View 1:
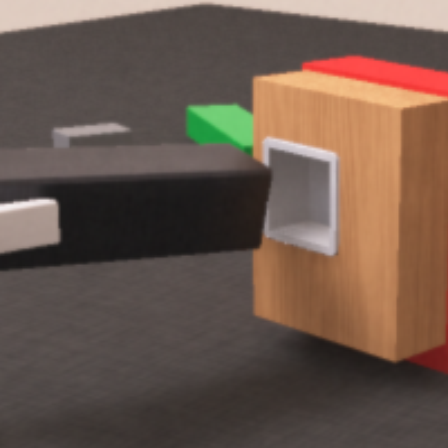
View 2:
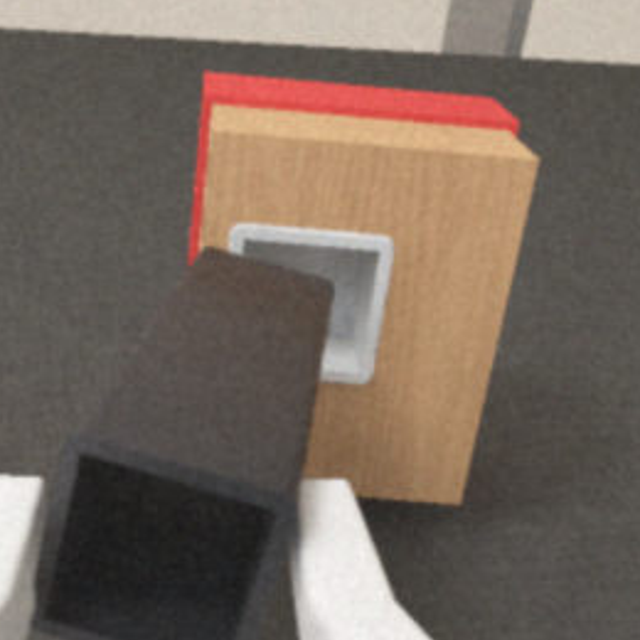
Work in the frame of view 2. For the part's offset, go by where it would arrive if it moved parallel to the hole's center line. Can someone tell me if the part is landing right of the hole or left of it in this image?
It's landing left of it.
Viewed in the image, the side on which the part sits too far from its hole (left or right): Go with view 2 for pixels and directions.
Left
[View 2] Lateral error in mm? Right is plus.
-12.0 mm
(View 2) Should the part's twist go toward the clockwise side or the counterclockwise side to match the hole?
counterclockwise
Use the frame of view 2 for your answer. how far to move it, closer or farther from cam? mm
farther, 3.4 mm
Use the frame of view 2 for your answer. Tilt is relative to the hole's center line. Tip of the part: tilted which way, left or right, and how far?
8° to the right
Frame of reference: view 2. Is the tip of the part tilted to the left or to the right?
The tip is tilted to the right.
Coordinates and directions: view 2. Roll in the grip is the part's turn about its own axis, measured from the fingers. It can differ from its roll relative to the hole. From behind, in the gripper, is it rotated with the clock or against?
with
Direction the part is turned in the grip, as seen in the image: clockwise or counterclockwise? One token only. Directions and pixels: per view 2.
clockwise
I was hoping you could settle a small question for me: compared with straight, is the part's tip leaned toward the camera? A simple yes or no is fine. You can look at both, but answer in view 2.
No
